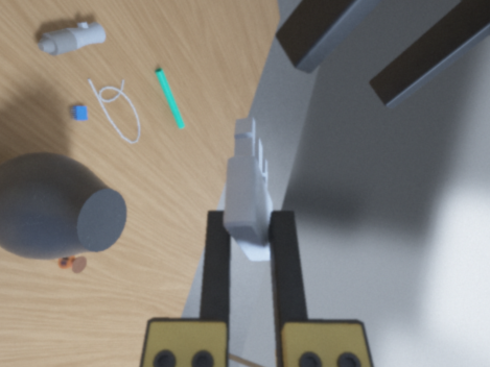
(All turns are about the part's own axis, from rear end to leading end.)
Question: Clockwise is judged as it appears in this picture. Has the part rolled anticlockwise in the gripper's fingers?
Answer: Yes

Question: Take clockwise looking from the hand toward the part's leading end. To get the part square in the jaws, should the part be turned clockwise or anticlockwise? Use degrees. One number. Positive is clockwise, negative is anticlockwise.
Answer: +14

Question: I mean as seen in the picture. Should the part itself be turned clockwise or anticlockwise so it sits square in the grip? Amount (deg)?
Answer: 14° clockwise

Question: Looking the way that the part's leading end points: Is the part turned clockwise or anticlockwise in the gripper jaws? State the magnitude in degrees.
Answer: 14° anticlockwise
